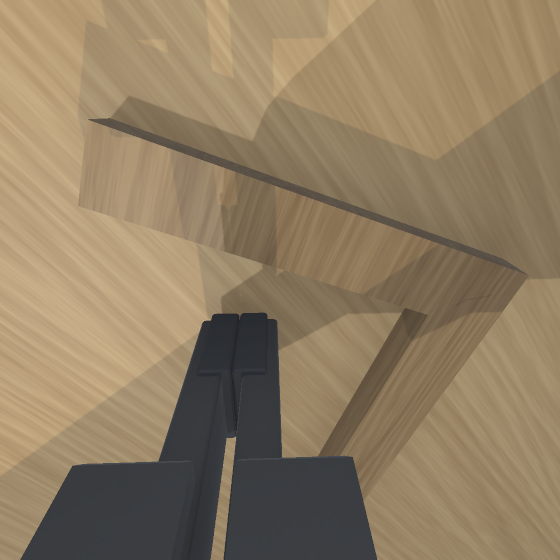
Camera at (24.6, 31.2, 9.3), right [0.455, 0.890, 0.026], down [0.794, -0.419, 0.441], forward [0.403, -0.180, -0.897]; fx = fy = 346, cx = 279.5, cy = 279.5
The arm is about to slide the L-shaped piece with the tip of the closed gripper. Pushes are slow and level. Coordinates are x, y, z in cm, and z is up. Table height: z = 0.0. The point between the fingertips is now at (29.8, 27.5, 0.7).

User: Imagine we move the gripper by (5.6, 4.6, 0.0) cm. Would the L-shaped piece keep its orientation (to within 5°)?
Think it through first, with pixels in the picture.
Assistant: The push goes from (242, 343) to (439, 410).
In the picture, it goes mostly right.
The center of mass is at (339, 375).
The push's line passes through the center of mass.
Pushing right, through the center of mass, slides it with almost no turn.
Answer: Yes.

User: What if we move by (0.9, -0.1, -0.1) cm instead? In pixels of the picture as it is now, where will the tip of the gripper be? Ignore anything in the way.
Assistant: (253, 364)

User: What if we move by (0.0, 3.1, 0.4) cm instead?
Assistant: (339, 310)
